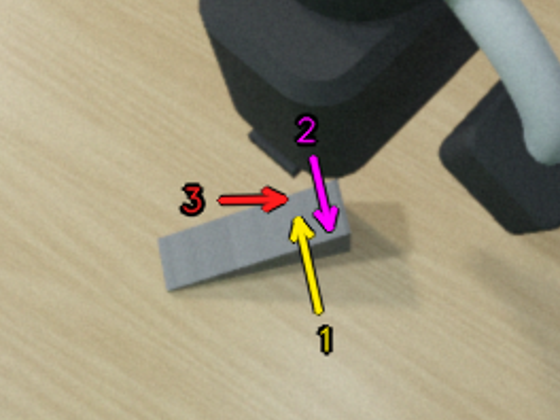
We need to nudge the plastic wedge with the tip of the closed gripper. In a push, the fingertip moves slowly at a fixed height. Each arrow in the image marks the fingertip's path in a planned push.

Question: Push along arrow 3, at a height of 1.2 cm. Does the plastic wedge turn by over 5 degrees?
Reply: No
